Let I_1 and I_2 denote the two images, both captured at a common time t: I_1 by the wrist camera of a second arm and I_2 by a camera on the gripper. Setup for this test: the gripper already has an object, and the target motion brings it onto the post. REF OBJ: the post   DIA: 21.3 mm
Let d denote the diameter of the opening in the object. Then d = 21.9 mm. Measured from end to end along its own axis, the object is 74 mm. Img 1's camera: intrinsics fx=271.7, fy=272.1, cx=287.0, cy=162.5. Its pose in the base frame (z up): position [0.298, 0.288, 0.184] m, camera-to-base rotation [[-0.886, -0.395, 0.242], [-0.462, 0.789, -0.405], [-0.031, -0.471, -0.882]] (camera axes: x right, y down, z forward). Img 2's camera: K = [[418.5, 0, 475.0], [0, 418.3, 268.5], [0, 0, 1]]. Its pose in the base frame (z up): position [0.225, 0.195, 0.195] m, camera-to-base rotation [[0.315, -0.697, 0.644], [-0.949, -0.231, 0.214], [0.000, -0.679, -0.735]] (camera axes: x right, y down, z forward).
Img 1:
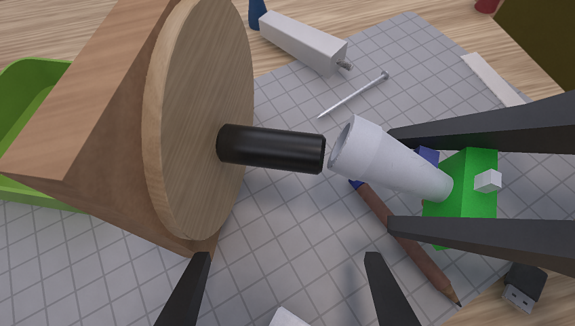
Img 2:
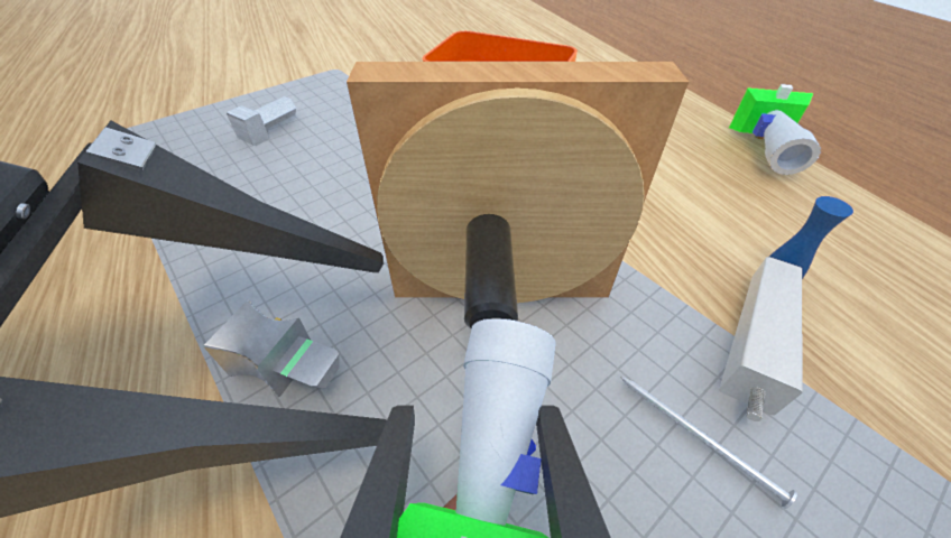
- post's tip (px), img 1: [323, 155]
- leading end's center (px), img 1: [340, 141]
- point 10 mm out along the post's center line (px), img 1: [343, 157]
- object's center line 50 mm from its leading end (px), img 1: [425, 181]
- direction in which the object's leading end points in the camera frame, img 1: [-0.91, -0.42, -0.02]
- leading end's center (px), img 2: [513, 336]
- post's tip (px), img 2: [491, 323]
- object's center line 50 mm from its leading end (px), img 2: [486, 483]
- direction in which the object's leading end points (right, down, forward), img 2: [0.21, -0.86, 0.46]
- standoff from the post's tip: 7.5 mm
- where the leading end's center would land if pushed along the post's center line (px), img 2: [512, 319]
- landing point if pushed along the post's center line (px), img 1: [325, 140]
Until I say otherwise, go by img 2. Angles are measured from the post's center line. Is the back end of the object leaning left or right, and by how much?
Left, 13°
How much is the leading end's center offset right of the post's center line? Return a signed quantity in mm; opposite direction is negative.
8.1
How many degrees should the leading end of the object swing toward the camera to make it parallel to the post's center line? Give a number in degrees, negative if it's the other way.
-13
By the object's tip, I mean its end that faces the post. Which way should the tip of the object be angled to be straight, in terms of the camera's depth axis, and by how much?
Away from the camera, 13°
